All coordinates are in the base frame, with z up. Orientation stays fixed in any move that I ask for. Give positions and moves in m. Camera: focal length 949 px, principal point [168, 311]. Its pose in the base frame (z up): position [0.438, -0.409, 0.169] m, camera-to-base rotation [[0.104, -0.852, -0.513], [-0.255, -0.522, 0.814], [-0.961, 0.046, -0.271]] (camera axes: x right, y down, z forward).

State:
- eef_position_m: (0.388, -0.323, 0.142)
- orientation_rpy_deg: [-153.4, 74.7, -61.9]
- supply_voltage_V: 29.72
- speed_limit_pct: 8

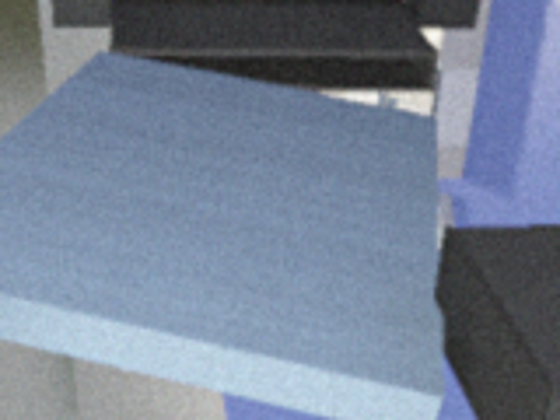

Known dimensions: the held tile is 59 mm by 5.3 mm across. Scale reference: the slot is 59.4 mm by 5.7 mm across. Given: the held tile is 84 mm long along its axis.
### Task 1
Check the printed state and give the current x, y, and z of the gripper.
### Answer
(0.388, -0.323, 0.142)
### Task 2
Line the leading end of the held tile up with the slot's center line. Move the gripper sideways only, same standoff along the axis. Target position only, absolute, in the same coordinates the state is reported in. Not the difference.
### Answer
(0.388, -0.324, 0.138)
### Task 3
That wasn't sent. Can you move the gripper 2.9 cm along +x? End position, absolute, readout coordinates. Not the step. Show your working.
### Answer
Now at (0.388, -0.323, 0.142)
Move by (0.029, 0.000, 0.000)
x: 0.388 + 0.029 = 0.417
y: -0.323 + 0.000 = -0.323
z: 0.142 + 0.000 = 0.142
=> (0.417, -0.323, 0.142)
